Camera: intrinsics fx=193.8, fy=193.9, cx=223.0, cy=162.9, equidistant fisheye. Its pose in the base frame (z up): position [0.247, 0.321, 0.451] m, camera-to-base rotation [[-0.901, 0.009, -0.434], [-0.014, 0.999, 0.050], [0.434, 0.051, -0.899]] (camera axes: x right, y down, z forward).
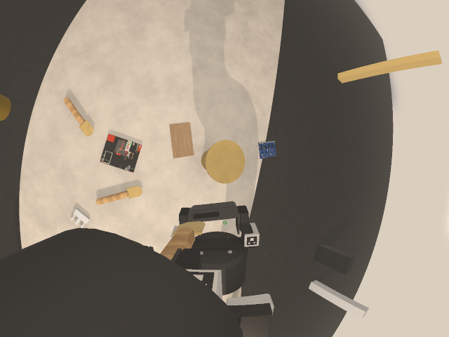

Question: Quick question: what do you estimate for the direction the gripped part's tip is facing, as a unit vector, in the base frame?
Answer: [-0.46, 0.04, -0.89]
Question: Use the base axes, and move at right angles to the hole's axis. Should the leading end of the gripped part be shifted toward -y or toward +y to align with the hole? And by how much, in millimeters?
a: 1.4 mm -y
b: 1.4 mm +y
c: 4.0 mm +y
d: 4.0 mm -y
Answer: d
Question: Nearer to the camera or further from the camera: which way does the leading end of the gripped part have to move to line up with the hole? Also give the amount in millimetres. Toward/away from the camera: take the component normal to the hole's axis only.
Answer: 7.2 mm nearer
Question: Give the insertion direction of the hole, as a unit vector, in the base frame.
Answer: [-0.41, 0.05, -0.91]
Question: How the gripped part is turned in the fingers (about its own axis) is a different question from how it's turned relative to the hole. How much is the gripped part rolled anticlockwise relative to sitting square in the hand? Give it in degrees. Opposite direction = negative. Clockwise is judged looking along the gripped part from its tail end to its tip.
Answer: +5.5
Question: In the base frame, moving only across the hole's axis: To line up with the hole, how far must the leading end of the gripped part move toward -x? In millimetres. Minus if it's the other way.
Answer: +10.2
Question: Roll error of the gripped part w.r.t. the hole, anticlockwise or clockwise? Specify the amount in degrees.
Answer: 1.0° anticlockwise
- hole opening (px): (205,215)
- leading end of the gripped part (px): (193,222)
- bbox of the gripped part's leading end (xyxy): [188, 221, 199, 223]
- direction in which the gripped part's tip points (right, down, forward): [0.03, -0.01, 1.00]
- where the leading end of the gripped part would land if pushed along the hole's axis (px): (195,218)
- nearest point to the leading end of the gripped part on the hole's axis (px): (205,218)
